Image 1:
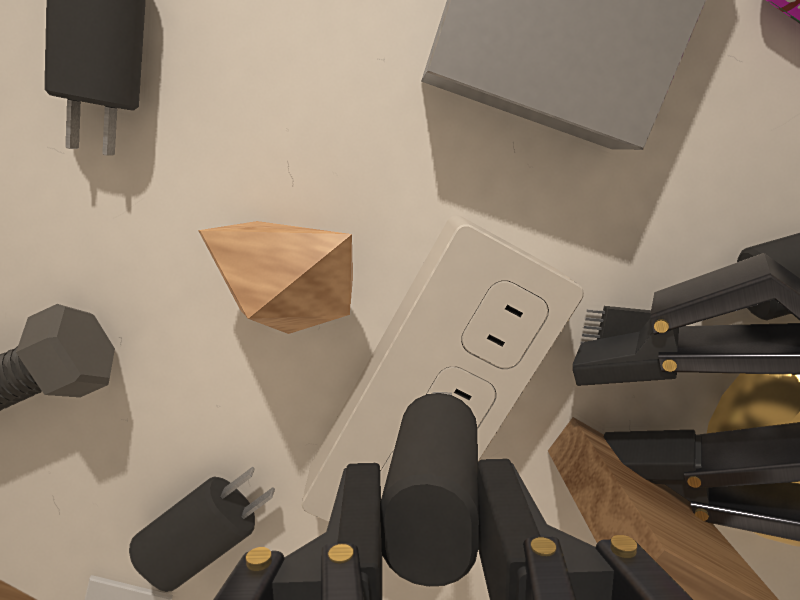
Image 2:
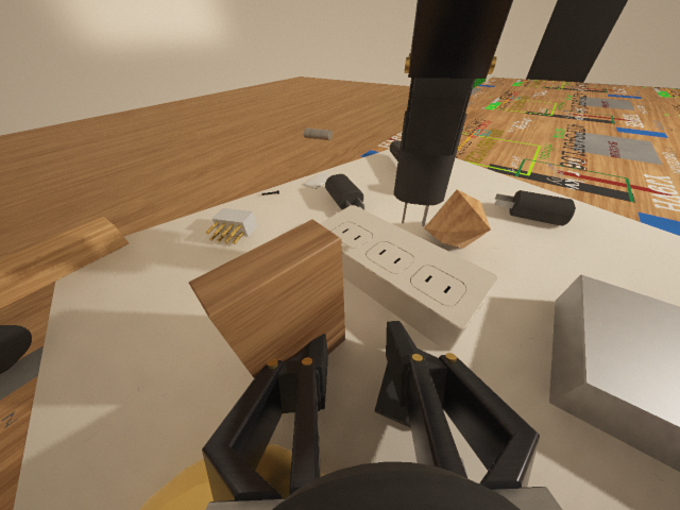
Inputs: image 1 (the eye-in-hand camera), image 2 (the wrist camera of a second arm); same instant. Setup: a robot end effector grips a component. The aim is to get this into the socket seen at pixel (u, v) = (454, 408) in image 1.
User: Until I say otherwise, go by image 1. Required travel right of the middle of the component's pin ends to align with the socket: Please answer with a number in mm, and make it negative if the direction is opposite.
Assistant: 4
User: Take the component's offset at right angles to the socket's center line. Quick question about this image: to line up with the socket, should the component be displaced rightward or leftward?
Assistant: It should be displaced rightward.
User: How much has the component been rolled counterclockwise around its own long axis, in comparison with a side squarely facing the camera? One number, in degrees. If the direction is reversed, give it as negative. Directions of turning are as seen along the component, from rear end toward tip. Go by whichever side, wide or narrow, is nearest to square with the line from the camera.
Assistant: 6
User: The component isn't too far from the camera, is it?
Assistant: No, it isn't.
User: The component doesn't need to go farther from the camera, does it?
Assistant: Yes, it does.
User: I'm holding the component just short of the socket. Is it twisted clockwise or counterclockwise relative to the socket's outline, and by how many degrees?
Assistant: Counterclockwise, 30 degrees.
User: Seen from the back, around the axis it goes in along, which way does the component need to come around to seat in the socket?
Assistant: Clockwise
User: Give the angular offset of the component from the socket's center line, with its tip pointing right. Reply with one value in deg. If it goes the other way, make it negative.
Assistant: 8
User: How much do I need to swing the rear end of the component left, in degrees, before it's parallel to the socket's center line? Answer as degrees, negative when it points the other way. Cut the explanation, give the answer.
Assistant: -8
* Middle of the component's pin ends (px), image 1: (442, 411)
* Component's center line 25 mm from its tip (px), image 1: (437, 450)
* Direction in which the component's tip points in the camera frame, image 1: [0.12, -0.26, 0.96]
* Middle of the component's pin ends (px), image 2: (412, 223)
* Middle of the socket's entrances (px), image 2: (389, 256)
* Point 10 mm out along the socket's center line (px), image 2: (391, 245)
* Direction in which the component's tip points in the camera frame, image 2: [-0.02, 0.82, 0.57]
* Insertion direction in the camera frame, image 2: [0.02, 0.73, 0.69]
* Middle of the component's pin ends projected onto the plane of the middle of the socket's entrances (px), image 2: (406, 252)
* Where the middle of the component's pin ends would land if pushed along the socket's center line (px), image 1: (435, 380)
